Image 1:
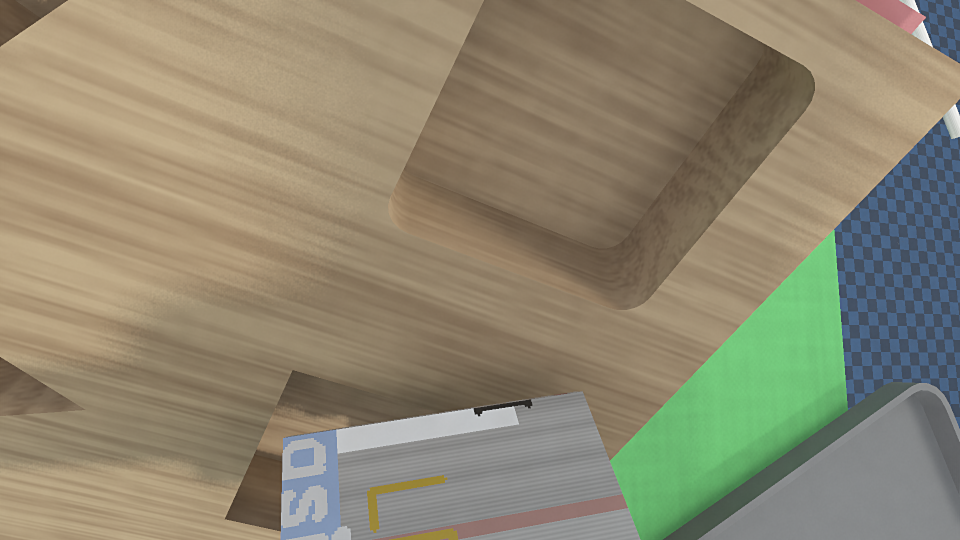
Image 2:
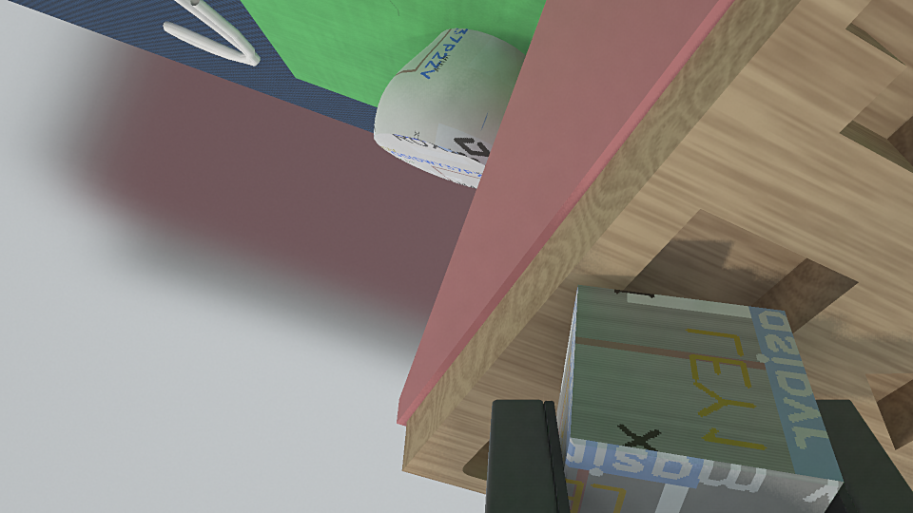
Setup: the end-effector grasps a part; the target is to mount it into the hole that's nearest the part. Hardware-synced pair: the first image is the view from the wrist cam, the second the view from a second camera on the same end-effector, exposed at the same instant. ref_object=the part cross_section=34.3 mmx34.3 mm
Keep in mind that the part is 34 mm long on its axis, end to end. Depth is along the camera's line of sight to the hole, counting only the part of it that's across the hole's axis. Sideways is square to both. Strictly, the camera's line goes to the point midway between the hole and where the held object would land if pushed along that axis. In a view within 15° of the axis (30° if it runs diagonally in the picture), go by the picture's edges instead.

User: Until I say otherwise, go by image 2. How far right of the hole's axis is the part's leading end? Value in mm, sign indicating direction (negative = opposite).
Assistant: -12.2
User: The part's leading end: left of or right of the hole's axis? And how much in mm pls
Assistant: Left, 12.2 mm
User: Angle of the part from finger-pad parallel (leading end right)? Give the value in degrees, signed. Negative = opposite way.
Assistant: 11
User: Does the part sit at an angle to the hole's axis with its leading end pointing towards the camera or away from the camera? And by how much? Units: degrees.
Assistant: Away, 8°
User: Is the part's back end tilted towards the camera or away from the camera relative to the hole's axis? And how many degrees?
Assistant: Towards, 8°
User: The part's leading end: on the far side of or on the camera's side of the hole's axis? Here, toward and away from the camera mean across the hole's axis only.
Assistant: Far side
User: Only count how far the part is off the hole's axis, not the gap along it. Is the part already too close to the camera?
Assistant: No
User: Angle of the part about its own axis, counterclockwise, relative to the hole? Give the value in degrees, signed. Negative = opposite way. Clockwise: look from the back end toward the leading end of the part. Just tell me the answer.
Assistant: 26
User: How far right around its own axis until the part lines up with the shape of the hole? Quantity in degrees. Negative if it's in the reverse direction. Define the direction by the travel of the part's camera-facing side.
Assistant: 26
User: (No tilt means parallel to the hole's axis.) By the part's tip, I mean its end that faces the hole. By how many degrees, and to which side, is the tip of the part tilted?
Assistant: 6° to the right
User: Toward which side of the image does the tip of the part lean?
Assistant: Right
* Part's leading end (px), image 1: (441, 488)
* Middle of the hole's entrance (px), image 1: (376, 482)
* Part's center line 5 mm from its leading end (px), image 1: (447, 524)
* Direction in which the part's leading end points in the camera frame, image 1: [-0.19, -0.65, 0.73]
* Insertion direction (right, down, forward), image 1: [-0.03, -0.60, 0.80]
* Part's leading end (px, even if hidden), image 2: (658, 364)
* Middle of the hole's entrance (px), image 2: (711, 310)
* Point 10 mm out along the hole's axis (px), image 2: (727, 352)
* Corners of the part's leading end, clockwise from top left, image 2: (580, 285), (779, 310), (726, 434), (559, 408)
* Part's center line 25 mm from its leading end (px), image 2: (669, 479)
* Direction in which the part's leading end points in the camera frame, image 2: [0.19, -0.58, 0.79]
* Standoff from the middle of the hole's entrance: 6.6 mm
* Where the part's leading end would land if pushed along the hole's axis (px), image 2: (650, 337)
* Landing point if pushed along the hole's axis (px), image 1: (441, 446)
